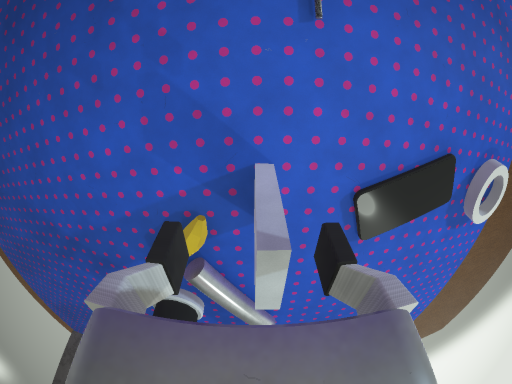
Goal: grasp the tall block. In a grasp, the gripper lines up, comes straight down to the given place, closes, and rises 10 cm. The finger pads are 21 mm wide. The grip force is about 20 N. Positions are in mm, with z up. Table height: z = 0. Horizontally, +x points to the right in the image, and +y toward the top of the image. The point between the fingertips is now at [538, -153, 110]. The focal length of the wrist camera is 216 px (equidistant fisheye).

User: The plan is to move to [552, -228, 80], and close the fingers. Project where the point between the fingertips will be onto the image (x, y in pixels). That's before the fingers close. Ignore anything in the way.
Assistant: [269, 282]

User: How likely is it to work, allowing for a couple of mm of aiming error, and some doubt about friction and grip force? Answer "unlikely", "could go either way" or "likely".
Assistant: likely
